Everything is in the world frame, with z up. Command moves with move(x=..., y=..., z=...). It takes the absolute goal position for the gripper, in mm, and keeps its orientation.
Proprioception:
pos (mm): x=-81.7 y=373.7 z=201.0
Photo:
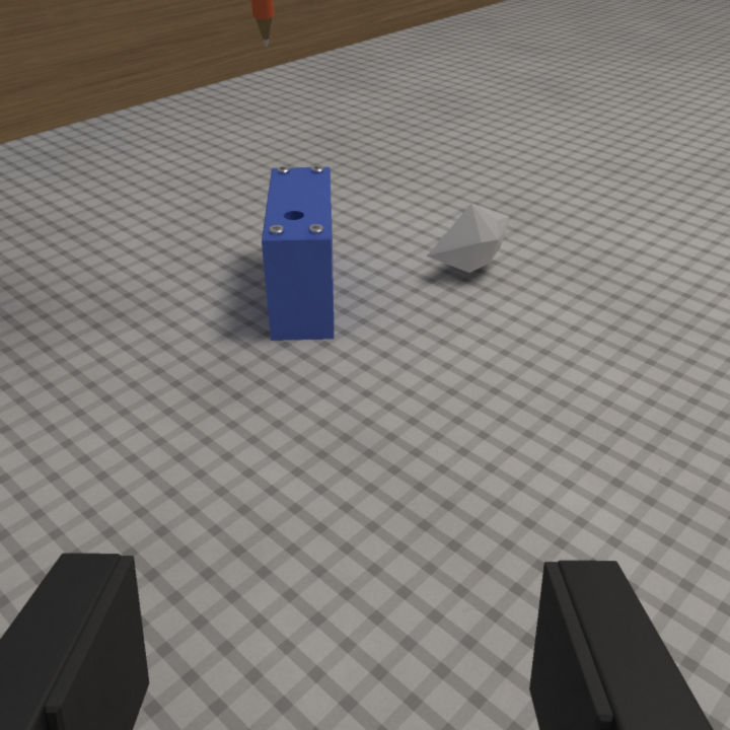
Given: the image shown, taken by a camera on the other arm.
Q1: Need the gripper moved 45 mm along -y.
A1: move(x=-81.7, y=328.7, z=201.0)
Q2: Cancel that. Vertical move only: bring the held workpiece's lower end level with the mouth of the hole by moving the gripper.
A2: move(x=-81.7, y=373.7, z=139.6)
